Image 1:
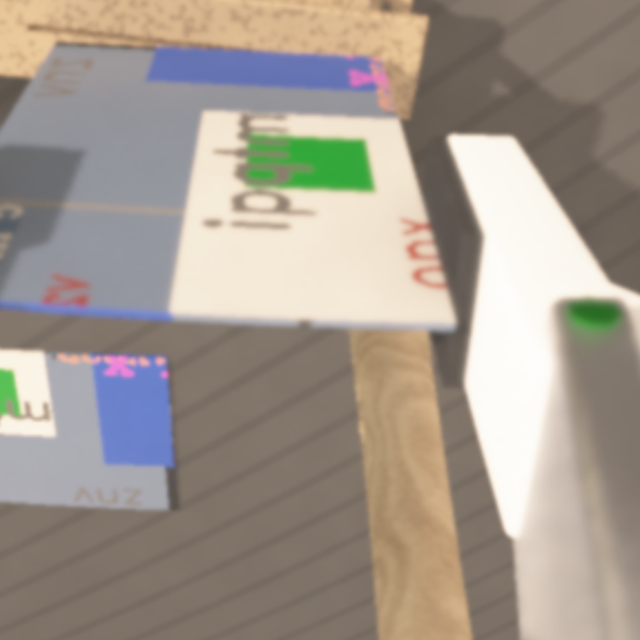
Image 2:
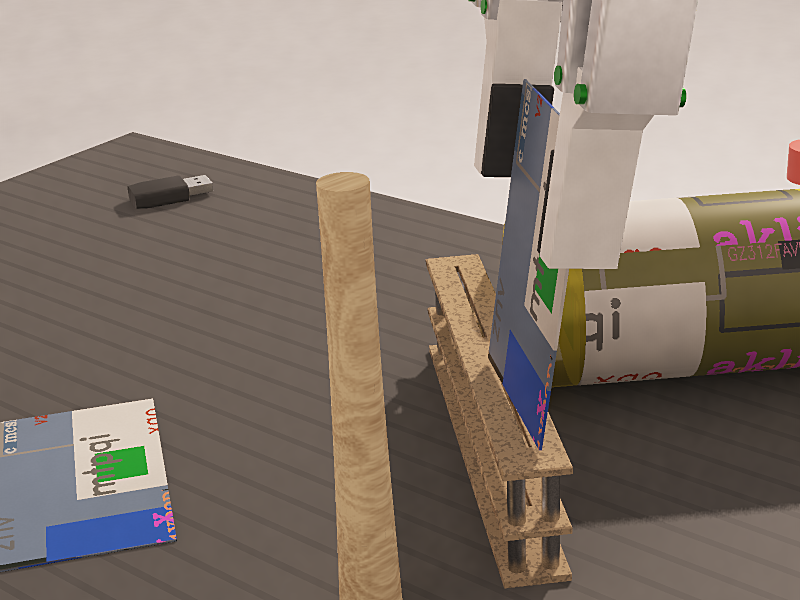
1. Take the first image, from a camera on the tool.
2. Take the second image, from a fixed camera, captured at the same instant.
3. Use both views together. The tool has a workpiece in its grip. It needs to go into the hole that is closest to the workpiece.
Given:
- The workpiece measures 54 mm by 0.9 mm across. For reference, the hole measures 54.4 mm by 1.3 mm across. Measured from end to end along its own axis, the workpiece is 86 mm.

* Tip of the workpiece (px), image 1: (217, 51)
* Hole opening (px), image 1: (188, 45)
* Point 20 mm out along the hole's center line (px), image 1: (178, 101)
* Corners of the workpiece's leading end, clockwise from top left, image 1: (64, 41), (372, 56), (371, 61), (64, 46)
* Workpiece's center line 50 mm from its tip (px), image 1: (197, 170)
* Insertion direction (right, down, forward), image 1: [-0.02, -0.41, 0.91]
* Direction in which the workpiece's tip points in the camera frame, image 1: [-0.02, -0.28, 0.96]
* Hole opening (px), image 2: (509, 397)
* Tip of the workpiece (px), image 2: (513, 401)
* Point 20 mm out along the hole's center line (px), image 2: (508, 335)
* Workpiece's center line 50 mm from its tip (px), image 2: (535, 237)
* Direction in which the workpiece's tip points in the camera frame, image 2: [-0.09, 0.91, 0.41]
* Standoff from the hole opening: 1.3 mm
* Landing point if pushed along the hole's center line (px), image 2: (513, 405)
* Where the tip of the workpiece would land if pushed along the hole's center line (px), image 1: (217, 48)

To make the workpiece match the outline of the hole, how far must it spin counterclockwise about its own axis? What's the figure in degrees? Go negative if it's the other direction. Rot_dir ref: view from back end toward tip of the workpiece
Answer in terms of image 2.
-4

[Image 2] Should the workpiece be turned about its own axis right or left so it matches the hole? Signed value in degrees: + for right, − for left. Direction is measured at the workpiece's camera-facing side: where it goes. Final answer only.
-4

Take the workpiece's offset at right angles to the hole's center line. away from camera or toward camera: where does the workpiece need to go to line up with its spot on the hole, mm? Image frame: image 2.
away from camera, 4.8 mm

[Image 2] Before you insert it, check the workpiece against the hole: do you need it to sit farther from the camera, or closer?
Farther

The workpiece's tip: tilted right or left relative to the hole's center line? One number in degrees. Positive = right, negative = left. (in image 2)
-8

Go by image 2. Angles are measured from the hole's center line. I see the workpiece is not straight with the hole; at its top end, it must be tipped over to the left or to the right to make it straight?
It must be tipped to the left.

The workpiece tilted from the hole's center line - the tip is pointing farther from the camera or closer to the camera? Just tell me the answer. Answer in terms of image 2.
Closer

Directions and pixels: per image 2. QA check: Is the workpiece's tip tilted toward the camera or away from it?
The tip is tilted 2° toward the camera.

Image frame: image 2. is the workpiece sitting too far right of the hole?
yes

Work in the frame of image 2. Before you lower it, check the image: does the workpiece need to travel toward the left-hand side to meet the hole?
Yes

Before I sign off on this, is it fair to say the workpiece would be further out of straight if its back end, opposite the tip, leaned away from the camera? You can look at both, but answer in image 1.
No

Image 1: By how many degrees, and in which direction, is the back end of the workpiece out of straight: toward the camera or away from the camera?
8°, toward the camera
